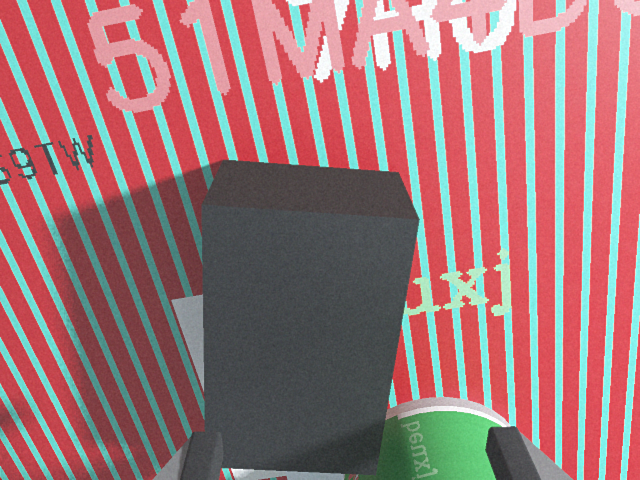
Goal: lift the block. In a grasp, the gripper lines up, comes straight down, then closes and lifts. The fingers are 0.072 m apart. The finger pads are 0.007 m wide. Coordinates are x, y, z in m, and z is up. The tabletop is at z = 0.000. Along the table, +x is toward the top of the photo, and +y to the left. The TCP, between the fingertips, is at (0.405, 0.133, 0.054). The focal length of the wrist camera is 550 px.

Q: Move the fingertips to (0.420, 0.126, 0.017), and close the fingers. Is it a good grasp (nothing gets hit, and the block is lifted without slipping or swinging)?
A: No.
